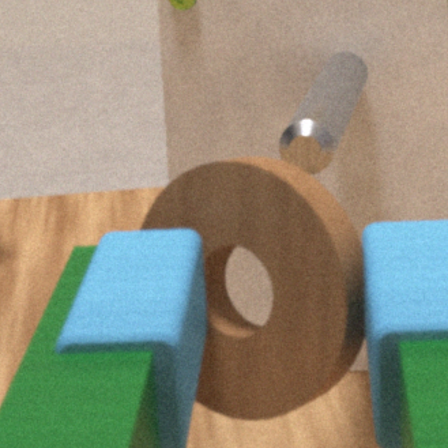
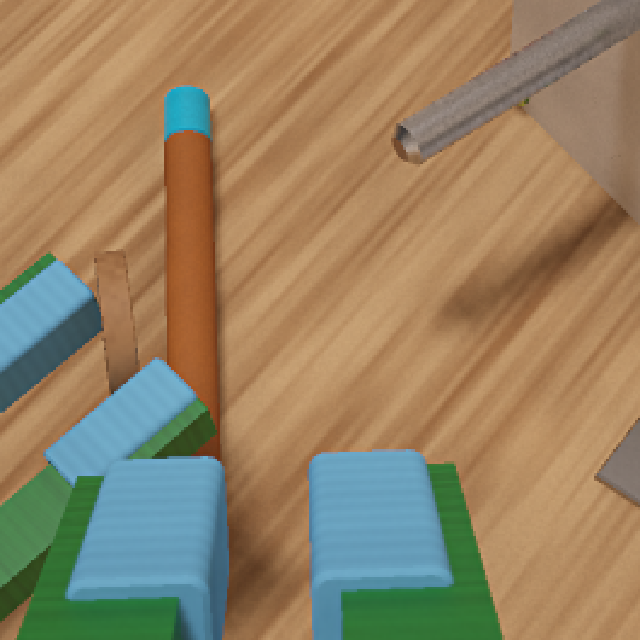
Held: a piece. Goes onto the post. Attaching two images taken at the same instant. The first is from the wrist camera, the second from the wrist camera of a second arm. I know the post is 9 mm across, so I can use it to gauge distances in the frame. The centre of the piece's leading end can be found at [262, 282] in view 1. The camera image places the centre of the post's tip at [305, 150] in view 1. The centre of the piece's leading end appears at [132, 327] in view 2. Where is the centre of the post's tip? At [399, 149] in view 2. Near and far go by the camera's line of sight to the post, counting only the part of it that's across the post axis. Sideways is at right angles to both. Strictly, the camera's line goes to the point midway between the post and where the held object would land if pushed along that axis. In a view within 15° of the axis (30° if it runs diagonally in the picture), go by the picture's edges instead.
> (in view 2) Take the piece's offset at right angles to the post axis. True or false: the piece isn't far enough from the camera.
True
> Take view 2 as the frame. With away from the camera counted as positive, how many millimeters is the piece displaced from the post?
-4.2 mm
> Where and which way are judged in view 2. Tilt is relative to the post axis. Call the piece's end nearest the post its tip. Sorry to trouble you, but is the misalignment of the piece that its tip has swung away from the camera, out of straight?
No
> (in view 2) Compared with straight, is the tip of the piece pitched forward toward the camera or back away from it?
The tip is pitched forward toward the camera.
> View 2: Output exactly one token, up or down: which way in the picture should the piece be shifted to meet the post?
up
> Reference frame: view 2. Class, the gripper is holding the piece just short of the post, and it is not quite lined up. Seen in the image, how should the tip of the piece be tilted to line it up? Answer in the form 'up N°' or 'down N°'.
up 25°
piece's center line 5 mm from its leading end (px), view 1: [235, 290]
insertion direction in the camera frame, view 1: [0.12, -0.24, 0.96]
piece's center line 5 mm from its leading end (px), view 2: [103, 330]
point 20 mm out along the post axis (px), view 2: [313, 202]
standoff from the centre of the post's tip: 61.7 mm
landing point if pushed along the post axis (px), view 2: [412, 156]
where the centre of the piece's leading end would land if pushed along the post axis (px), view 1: [331, 136]
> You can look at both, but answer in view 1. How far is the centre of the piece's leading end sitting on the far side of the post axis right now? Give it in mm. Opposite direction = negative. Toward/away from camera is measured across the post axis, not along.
-4.0
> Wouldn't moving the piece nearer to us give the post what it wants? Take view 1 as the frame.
No
